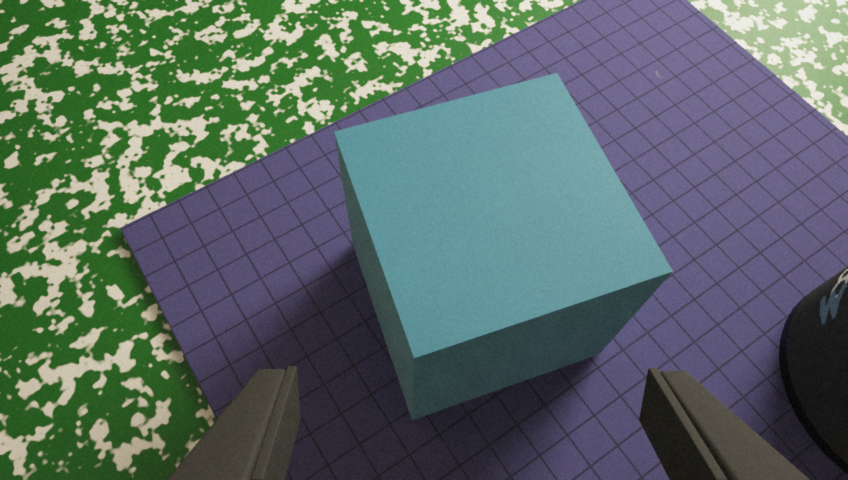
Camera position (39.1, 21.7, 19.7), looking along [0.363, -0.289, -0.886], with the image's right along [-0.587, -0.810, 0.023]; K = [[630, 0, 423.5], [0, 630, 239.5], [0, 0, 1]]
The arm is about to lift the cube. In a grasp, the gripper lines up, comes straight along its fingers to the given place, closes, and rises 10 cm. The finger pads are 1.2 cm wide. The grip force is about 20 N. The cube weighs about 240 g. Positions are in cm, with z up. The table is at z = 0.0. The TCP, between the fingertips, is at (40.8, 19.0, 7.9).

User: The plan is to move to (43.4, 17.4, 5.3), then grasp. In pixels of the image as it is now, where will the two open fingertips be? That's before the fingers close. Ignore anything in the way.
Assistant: (315, 295) and (578, 297)

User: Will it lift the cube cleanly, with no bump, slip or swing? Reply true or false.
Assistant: false
